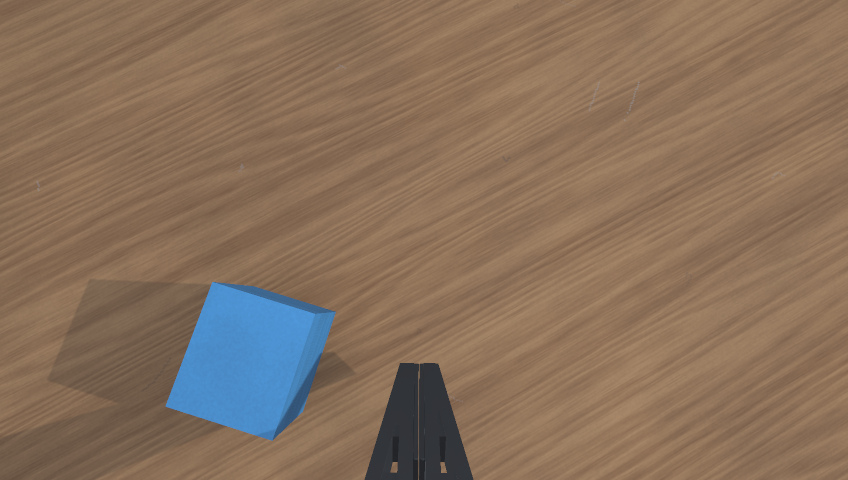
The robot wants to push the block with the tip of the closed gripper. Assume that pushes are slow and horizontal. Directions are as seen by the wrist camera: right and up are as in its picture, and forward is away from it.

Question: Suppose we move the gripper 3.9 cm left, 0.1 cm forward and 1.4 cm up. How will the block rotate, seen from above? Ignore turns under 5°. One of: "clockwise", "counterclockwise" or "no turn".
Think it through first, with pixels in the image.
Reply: The push goes from [418, 374] to [280, 321].
In the image, it goes mostly left.
The center of mass is at [261, 352].
The push's line passes above the center of mass.
Pushing left, above the center of mass, turns it counterclockwise.
Answer: counterclockwise

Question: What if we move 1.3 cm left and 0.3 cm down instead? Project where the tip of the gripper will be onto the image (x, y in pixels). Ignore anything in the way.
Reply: [370, 384]

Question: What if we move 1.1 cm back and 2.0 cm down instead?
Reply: [418, 466]

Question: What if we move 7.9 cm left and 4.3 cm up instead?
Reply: [130, 217]
